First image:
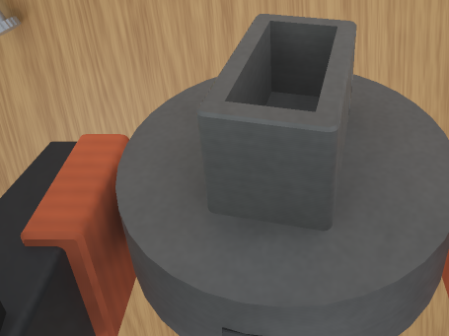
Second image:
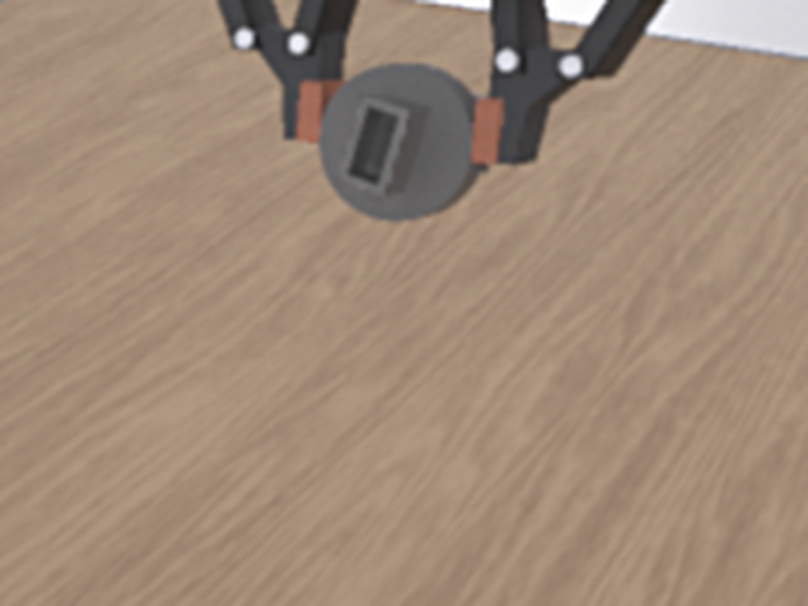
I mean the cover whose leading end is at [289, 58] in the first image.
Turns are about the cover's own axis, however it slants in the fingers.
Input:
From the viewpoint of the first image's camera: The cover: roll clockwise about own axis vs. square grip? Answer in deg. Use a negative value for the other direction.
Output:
11
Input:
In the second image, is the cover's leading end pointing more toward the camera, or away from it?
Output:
Toward
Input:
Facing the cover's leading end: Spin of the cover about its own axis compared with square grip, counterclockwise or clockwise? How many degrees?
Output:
Clockwise, 11 degrees
